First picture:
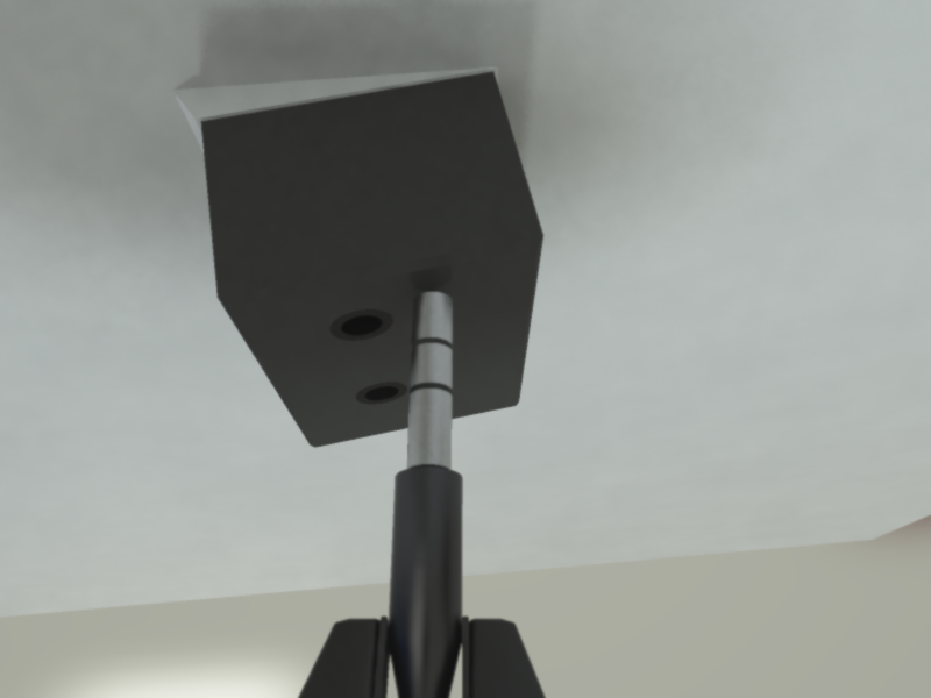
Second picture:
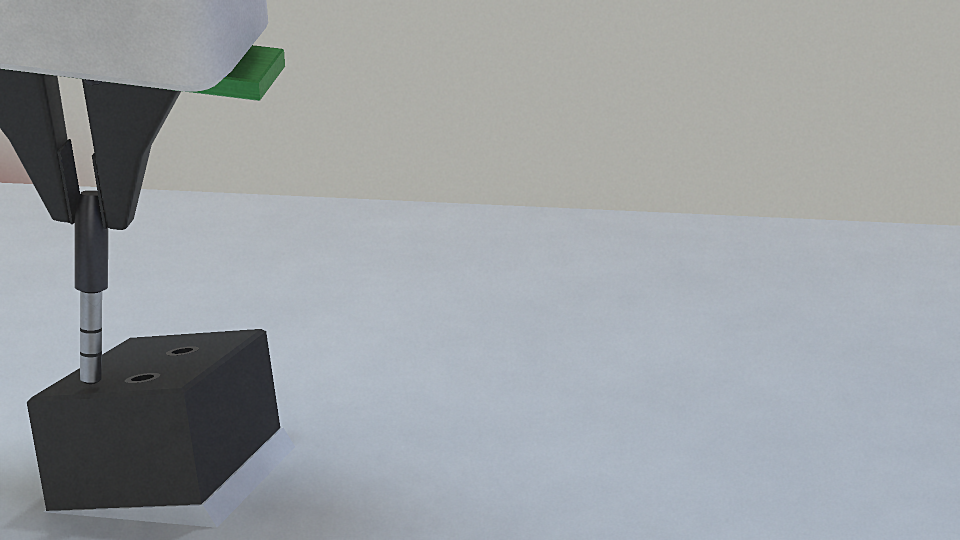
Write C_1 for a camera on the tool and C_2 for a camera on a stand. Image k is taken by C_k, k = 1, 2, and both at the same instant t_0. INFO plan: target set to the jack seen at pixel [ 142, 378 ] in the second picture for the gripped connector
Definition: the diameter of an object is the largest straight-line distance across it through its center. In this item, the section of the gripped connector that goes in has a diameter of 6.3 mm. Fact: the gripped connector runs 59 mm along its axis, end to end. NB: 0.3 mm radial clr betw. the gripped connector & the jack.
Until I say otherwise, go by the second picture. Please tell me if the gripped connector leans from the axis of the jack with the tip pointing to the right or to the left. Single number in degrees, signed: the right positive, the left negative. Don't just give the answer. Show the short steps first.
Tip at x=90, y=381
50 mm back along its center line: x=91, y=221
If it were straight, that would be at x=62, y=218
The difference has a component of 28.2 px to the right
At about 3.53 px/mm, that's 28.2 / 3.53 = 8.0 mm
Its rear end leans asin(8.0 / 50) = 9° that way, so its tip points to the left
Final answer: -9
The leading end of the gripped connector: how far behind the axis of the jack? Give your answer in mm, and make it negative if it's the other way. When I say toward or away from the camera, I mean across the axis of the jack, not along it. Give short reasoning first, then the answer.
The second picture: tip at x=90, y=381, jack at x=142, y=378
The first picture: tip at x=433, y=297, jack at x=361, y=325
Let g be the gap along the axis, d the offset away from the second picture's camera, and s the offset to the right in the second picture
s ≈ -15.2 mm
In the second picture it looks 1.6 mm out along the axis: 0.97 g + 0.23 d = 1.6
In the first picture it looks 11.9 mm across the axis (right is positive): 0.5 d - 0.87 s = 11.9
Solving: g = 2.3 mm, d = -2.6 mm
Final answer: -2.6
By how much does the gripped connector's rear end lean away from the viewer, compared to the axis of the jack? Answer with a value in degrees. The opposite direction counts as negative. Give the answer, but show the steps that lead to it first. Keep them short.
If it were straight, the gripped connector would be seen about 77° from end-on
It's seen about 68° from end-on
Its rear end leans 77 - 68 = 9° toward the viewer, so its tip points away from the viewer
Final answer: -9
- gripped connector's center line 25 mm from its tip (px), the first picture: x=429, y=444
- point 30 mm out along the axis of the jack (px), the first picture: x=392, y=495
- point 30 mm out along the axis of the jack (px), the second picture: x=126, y=282
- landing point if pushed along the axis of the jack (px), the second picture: x=92, y=388
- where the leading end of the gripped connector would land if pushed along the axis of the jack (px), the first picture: x=430, y=284
